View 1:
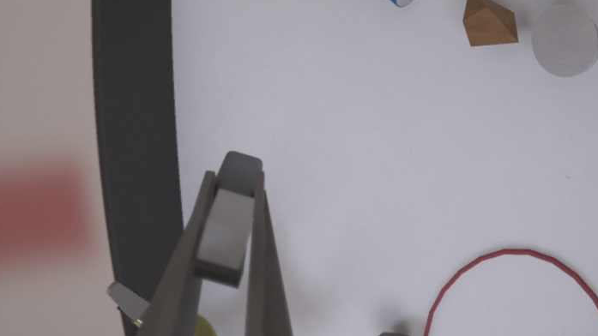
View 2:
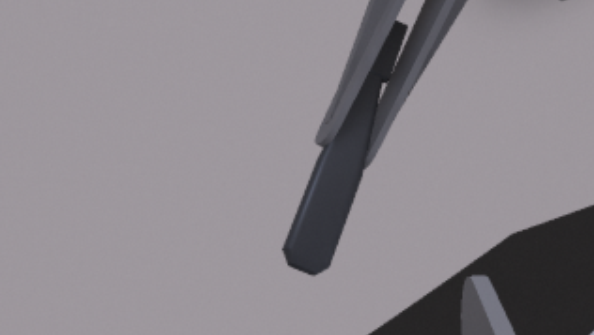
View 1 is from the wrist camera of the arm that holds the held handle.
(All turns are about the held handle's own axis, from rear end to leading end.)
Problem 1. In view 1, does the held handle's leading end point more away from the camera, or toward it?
away
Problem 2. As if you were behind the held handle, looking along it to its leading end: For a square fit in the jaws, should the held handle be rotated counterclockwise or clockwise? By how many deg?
17° counterclockwise
